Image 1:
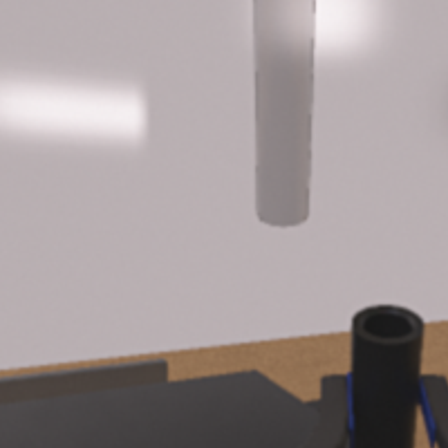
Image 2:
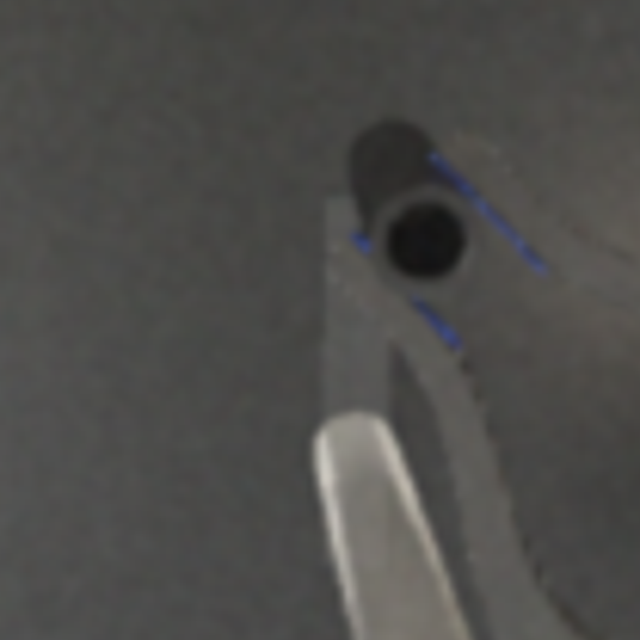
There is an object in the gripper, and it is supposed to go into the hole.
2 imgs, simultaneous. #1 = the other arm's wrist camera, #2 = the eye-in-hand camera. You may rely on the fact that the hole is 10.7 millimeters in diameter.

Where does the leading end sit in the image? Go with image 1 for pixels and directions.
(282, 217)
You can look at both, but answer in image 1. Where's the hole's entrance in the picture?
(387, 323)
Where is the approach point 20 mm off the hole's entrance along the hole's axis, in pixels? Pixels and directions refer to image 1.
(391, 239)
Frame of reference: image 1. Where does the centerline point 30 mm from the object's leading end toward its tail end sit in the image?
(284, 48)
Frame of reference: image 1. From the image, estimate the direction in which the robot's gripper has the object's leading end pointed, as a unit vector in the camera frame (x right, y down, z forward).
[-0.05, 0.90, 0.44]
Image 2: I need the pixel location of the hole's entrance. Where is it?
(427, 244)
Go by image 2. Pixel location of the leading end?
(354, 449)
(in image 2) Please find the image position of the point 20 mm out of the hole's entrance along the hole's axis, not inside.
(443, 281)
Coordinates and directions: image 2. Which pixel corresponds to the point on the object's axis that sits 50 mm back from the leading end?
(408, 631)
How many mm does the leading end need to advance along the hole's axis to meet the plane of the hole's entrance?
27 mm
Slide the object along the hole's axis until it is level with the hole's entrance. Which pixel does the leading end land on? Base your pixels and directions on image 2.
(343, 380)
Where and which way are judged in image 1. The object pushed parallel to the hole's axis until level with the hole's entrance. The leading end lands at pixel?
(287, 338)
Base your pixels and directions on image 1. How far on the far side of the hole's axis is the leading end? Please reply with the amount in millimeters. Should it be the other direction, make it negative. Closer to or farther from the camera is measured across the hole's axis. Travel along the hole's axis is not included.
-6
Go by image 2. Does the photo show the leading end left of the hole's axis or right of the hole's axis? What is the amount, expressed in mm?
left, 16 mm
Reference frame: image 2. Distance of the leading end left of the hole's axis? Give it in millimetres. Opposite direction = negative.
+16
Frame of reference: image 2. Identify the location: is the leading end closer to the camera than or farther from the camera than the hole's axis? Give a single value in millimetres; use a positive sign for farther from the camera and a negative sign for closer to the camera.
+15
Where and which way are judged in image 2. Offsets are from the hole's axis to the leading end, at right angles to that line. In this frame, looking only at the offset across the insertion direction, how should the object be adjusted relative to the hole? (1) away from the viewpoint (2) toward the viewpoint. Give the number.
2
